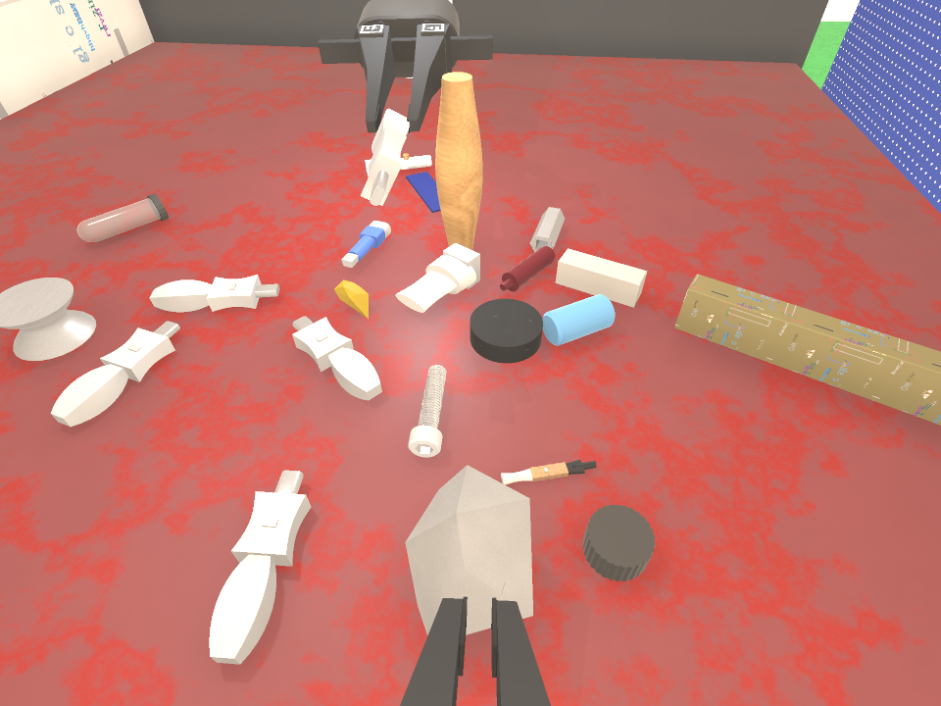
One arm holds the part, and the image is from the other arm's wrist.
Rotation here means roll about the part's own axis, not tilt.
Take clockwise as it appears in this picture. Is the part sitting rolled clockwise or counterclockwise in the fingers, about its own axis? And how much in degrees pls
clockwise, 30 deg
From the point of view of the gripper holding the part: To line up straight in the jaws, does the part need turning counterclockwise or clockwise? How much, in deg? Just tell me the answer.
clockwise, 30 deg
